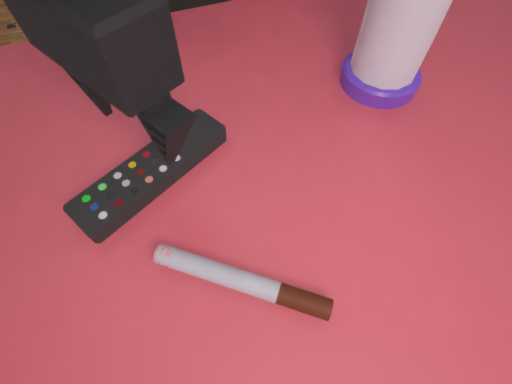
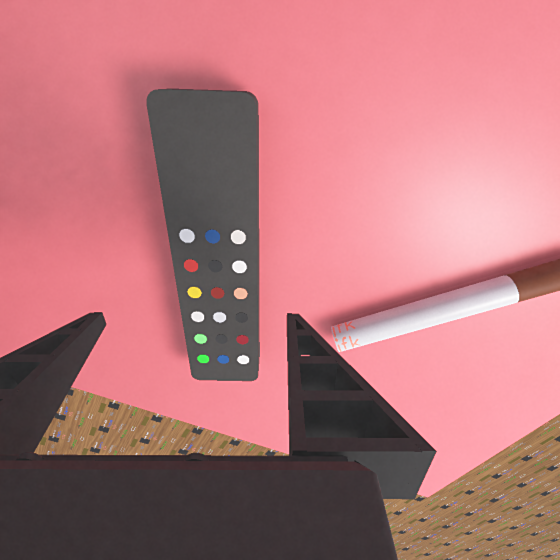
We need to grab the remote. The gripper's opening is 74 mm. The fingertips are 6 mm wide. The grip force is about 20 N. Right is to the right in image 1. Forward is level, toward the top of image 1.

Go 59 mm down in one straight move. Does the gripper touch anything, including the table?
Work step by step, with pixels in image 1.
Path of the gripper's tip: (137, 136) to (155, 176)
Height above the table: 53 mm to -6 mm
After 54 mm, a finger hits the table at (185, 195).
Answer: Yes.
